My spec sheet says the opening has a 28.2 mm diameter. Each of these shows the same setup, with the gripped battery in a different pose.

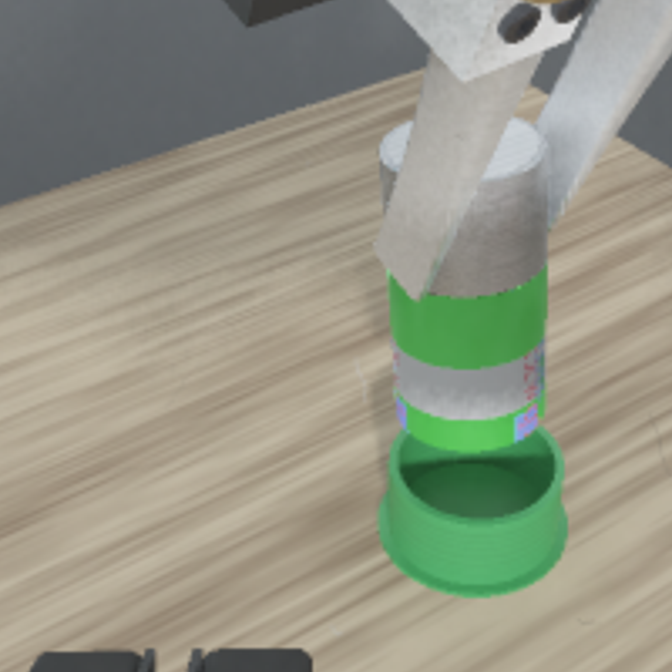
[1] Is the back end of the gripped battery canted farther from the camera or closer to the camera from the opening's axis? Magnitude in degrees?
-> 5° farther
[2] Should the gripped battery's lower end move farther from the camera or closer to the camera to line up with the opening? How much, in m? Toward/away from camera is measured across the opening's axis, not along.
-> 0.0026 m closer
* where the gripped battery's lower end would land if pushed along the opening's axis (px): [468, 450]
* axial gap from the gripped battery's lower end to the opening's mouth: 0.0104 m

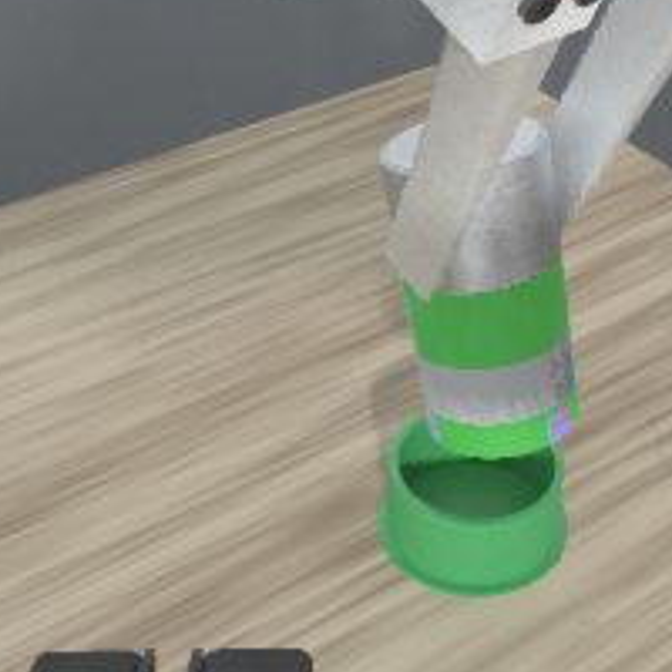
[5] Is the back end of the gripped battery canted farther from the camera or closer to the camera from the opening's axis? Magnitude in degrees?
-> 9° farther
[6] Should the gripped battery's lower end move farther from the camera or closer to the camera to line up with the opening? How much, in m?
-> 0.0015 m farther
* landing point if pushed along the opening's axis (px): [499, 468]
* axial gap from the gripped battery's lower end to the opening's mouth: 0.0125 m

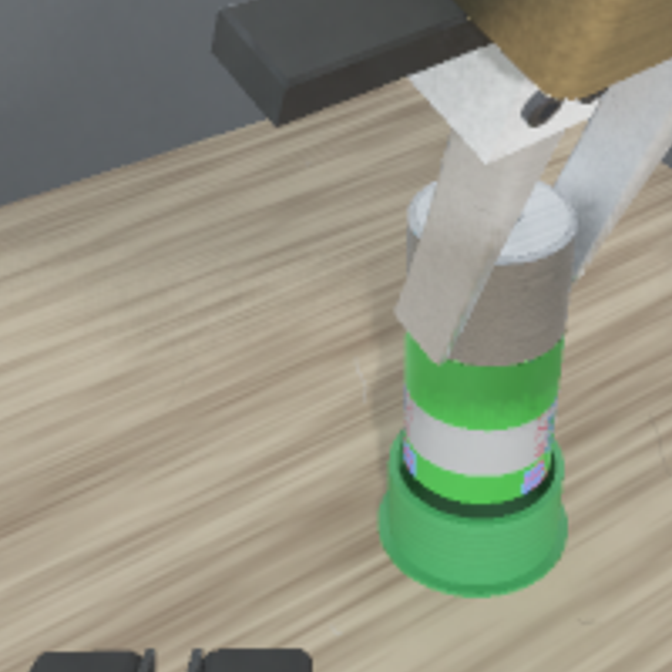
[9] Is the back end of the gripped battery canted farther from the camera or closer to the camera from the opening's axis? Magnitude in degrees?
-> 0°
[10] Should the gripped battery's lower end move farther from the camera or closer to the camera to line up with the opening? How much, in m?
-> 0.0000 m
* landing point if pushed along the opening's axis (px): [476, 461]
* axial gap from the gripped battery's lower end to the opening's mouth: 0.0022 m

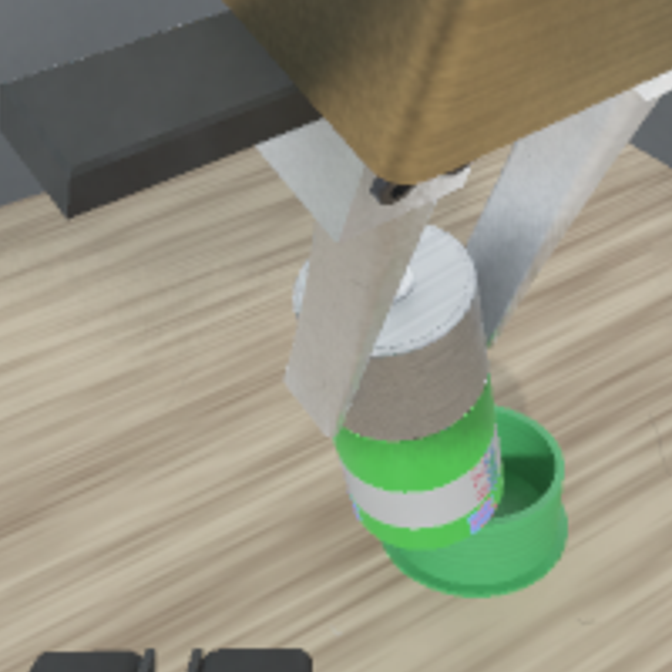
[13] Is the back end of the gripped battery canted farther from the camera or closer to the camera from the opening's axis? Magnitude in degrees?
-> 11° closer
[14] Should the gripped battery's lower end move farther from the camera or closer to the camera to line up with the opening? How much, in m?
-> 0.0113 m farther
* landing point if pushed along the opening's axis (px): [426, 504]
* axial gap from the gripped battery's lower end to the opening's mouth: 0.0048 m

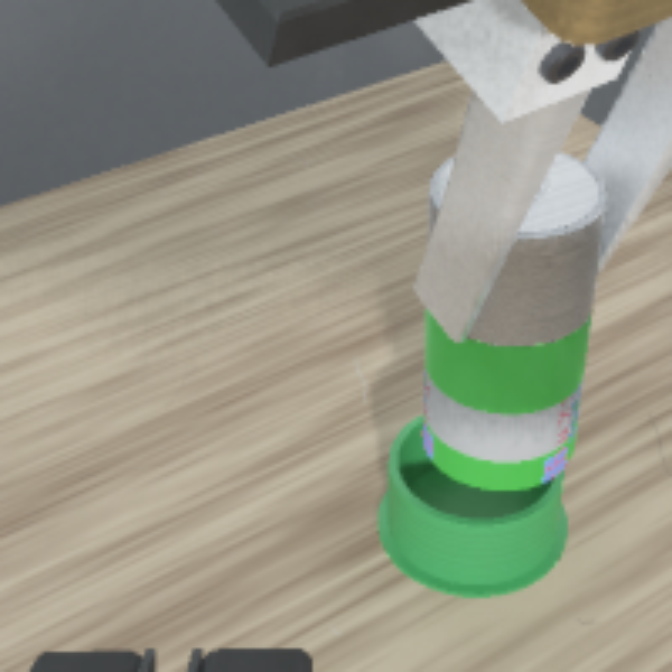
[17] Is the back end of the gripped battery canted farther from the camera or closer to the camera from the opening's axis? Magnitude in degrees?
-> 0°
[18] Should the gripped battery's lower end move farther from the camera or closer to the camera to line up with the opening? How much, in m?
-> 0.0039 m farther
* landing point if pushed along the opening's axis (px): [495, 478]
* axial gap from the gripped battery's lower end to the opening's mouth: 0.0095 m

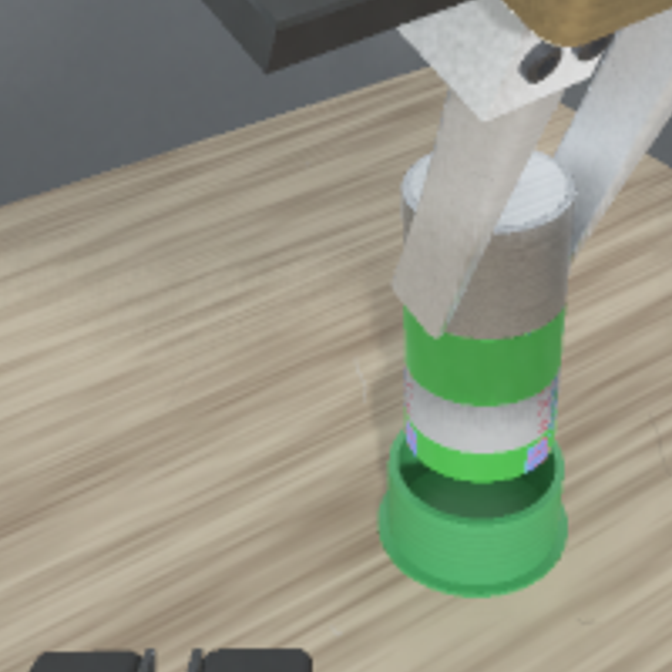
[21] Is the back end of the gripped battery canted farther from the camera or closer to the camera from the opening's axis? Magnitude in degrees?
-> 0°
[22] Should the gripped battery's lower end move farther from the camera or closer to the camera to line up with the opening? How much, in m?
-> 0.0002 m farther
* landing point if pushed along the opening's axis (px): [478, 462]
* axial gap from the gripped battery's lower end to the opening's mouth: 0.0075 m
